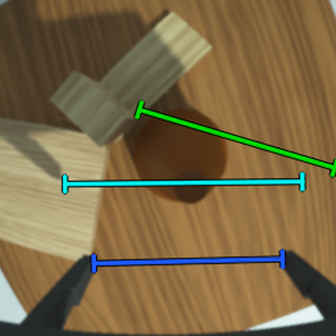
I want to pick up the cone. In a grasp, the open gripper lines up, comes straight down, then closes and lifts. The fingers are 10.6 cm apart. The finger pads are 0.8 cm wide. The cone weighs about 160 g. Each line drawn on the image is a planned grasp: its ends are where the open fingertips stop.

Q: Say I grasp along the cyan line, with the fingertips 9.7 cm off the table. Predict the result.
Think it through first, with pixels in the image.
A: Open fingertips: (64, 184) and (302, 181)
Way in: clear.
The fingers overlap it by 0.6 cm from their tips.
Width at the pads: 1.6 cm
Once gripped, the pads press on it about 15° from head-on.
Weight: about 160 g
Center of mass: (182, 161), 0.1 cm horizontally from the middle of where it's gripped
The pads can hold that.
Answer: It's held firmly, and lifts cleanly.
